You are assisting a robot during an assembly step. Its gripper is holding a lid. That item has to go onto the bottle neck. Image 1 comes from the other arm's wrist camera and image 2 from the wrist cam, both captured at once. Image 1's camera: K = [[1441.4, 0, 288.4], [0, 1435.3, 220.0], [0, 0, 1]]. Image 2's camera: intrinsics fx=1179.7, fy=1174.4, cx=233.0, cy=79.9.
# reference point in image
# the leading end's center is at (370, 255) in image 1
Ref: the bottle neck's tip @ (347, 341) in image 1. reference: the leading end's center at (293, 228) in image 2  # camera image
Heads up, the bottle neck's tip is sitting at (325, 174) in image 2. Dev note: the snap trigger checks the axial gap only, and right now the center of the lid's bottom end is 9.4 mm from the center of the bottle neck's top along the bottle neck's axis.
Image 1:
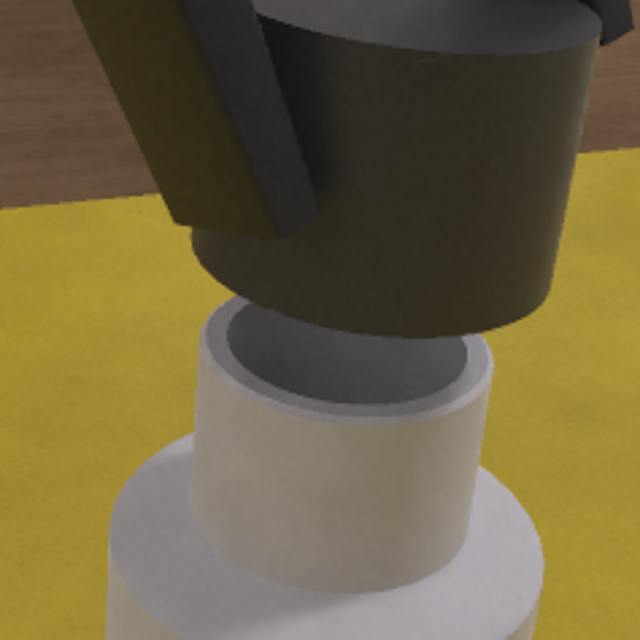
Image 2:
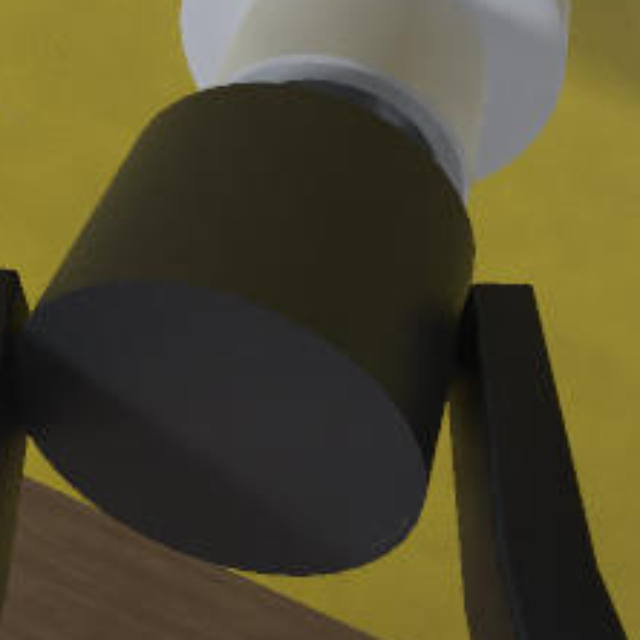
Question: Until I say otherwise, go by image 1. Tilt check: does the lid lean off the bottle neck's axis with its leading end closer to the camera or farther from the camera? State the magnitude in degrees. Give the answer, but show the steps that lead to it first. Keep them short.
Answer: If it were straight, the lid would be seen about 65° from end-on
It's seen about 66° from end-on
Its rear end leans 66 - 65 = 1° farther from the camera, so its leading end points closer to the camera
=> Closer, 1 degree
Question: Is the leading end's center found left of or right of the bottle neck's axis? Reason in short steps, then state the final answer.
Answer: Leading end at (370, 255), bottle neck at (347, 341)
Gap along the axis ≈ 9.4 mm
Pushed straight on, it lands at (361, 340)
Its miss has a component of 13.8 px right
Scale that way ≈ 10.22 px/mm
Offset = 13.8 / 10.22 = 1.4 mm
=> Right
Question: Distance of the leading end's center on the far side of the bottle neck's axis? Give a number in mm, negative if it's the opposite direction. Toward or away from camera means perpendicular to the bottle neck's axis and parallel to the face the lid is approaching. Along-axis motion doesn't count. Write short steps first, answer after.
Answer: Image 1: leading end at (370, 255), bottle neck at (347, 341)
Image 2: leading end at (293, 228), bottle neck at (325, 174)
Let g be the gap along the axis, d the offset away from image 1's camera, and s the offset to the right in image 1
s ≈ 1.3 mm
In image 1 it looks 8.4 mm out along the axis: 0.88 g + 0.48 d = 8.4
In image 2 it looks -1.3 mm across the axis (right is positive): -0.61 d - 0.79 s = -1.3
Solving: g = 9.3 mm, d = 0.4 mm
=> 0.4
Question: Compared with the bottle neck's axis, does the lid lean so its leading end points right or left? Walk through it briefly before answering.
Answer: Leading end at (370, 255)
20 mm back along its center line: (399, 54)
If it were straight, that would be at (392, 55)
The difference has a component of 6.3 px right
At about 11.15 px/mm, that's 6.3 / 11.15 = 0.6 mm
Its rear end leans asin(0.6 / 20) = 2° that way, so its leading end points left
=> Left
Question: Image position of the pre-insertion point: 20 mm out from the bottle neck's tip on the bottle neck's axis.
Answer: (367, 152)
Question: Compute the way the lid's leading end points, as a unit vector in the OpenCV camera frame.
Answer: [-0.11, 0.92, 0.39]
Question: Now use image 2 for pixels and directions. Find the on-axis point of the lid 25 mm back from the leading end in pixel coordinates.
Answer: (209, 437)
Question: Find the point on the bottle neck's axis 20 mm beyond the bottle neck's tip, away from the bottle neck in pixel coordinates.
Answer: (279, 317)
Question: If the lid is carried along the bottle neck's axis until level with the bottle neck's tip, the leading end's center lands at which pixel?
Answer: (314, 166)
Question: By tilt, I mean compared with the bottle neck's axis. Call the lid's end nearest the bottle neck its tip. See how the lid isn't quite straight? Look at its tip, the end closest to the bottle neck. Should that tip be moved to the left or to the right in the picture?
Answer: Left
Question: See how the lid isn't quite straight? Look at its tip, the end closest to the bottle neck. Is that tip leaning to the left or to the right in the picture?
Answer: Right
